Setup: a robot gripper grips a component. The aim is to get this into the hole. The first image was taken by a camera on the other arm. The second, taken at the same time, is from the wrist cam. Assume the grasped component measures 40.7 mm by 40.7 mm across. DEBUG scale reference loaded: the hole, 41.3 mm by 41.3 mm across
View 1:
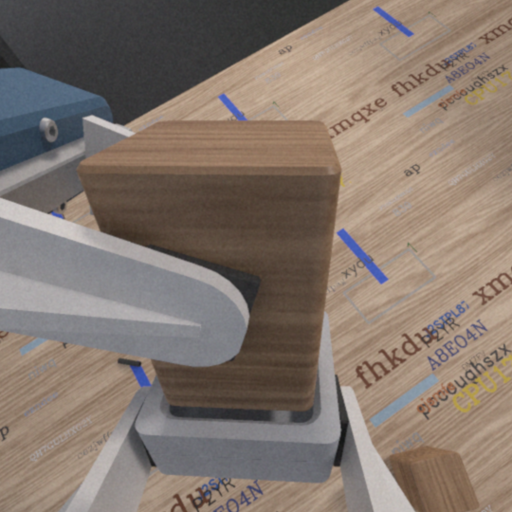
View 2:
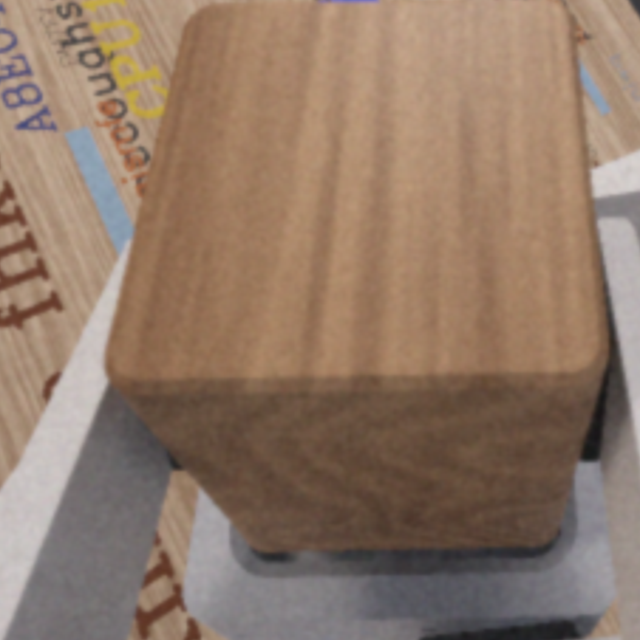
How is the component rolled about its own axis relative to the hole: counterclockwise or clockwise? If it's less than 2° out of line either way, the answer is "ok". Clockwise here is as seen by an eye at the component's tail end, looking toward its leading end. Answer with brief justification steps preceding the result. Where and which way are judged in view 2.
Across its leading end, its midline runs from [268, 389] to [545, 384]
Matched to the hole, that would run from [268, 389] to [545, 384]
So it's rolled about 0°
Answer: ok
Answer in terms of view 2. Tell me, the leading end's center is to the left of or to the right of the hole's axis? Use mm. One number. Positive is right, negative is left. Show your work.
Leading end at [407, 387], hole at [408, 392]
Gap along the axis ≈ 2.1 mm
Pushed straight in, it lands at [408, 392]
Its miss has a component of 0.0 px right
Scale that way ≈ 7.12 px/mm
Offset = 0.0 / 7.12 = 0.0 mm
Answer: 0.0
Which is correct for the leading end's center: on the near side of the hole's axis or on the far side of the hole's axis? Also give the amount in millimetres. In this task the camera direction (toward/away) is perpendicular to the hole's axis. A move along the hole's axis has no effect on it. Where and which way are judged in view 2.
0.0 mm
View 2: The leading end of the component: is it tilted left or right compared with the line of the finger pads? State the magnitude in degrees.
0°
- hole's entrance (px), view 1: [247, 359]
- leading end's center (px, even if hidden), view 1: [247, 355]
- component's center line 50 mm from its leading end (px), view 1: [231, 193]
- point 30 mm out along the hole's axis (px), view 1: [240, 281]
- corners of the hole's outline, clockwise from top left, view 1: [199, 316], [310, 320], [314, 419], [163, 412]
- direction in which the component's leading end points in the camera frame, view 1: [0.01, 0.76, 0.65]
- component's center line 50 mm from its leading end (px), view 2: [378, 216]
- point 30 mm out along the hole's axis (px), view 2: [394, 306]
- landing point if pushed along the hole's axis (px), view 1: [247, 359]
